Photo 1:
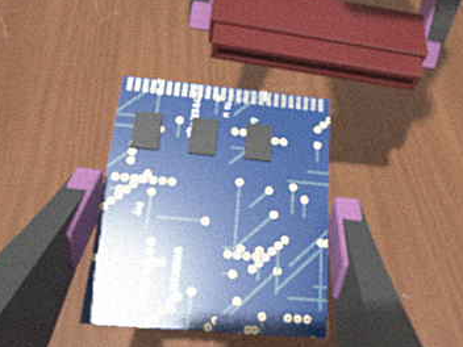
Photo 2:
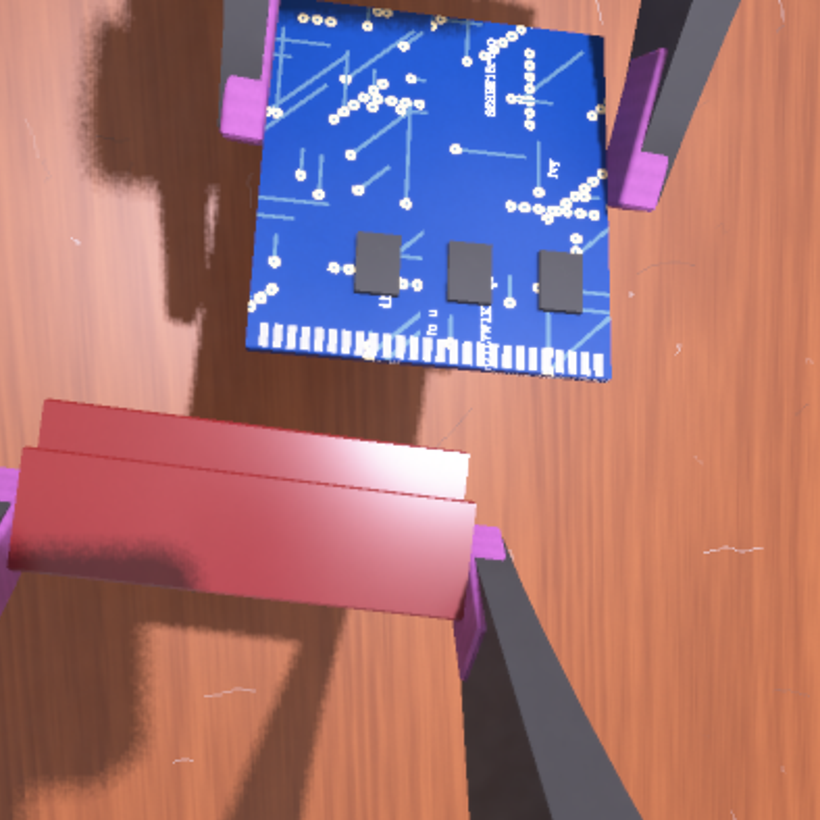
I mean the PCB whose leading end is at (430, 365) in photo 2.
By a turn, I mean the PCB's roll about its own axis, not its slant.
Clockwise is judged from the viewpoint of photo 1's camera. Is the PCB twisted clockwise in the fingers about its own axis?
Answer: yes
